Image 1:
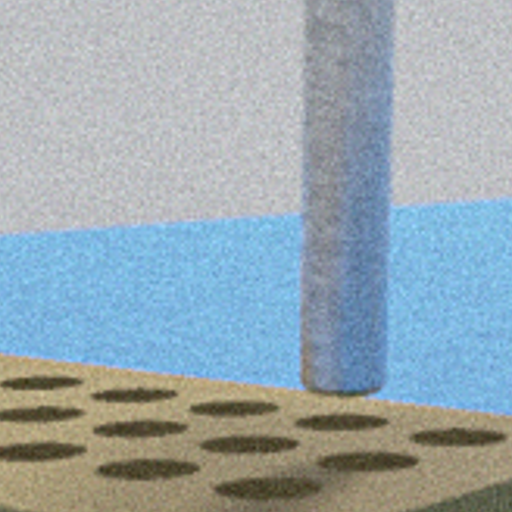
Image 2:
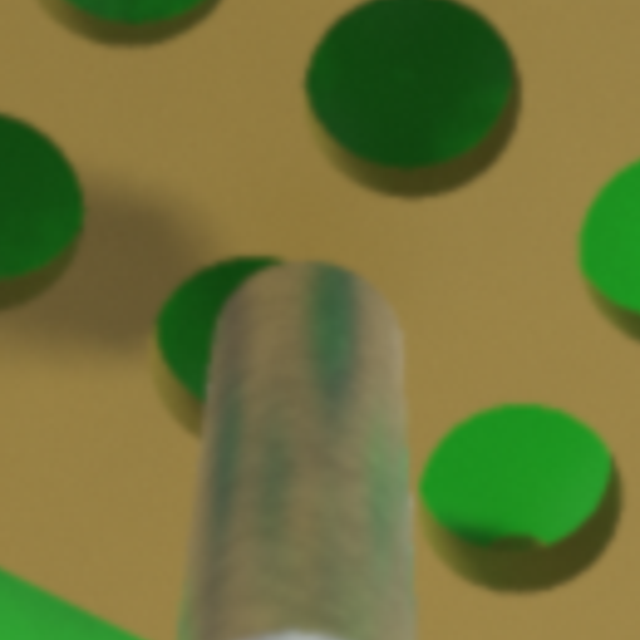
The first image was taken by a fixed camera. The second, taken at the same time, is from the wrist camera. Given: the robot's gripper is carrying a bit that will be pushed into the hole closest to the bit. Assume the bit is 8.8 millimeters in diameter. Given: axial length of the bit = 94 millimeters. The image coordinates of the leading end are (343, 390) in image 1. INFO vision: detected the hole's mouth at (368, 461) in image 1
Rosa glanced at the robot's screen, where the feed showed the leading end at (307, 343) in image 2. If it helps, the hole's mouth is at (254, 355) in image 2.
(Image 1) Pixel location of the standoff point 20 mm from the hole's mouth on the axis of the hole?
(366, 259)
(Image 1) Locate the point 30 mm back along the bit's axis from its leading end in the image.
(348, 84)
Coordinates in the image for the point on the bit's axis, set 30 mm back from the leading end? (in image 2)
(298, 608)
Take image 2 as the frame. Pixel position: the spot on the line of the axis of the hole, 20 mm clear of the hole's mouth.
(251, 498)
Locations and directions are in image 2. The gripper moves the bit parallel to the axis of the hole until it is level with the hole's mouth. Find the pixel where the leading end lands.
(306, 302)
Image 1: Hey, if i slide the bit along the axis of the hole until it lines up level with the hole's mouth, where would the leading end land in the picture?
(343, 456)
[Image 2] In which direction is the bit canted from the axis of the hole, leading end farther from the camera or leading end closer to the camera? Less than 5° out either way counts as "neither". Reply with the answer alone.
neither
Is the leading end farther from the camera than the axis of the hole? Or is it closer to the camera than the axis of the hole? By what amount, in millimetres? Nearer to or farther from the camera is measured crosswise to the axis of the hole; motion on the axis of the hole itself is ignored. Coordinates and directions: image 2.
Closer, 2.8 mm
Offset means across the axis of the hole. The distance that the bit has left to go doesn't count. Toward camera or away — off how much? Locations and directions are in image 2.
2.8 mm toward the camera.
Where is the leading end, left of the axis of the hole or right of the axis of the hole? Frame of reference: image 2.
Right
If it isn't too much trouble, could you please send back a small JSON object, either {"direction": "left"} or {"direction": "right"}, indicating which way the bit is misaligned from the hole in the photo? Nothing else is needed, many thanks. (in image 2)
{"direction": "right"}
